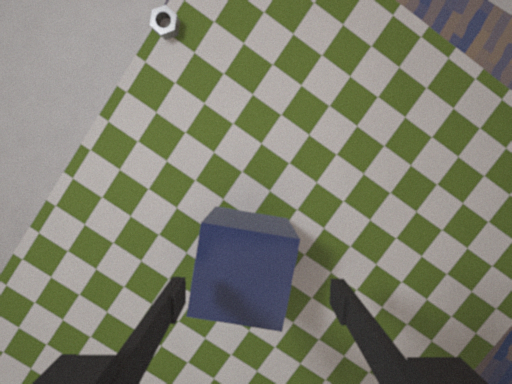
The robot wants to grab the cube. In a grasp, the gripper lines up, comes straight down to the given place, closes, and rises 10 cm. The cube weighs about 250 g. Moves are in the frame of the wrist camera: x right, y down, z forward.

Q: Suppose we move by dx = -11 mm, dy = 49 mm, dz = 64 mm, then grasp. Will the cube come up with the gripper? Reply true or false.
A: false

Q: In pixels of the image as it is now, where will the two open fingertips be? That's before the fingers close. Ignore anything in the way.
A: (193, 322) and (293, 323)

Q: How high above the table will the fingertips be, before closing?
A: 36 mm
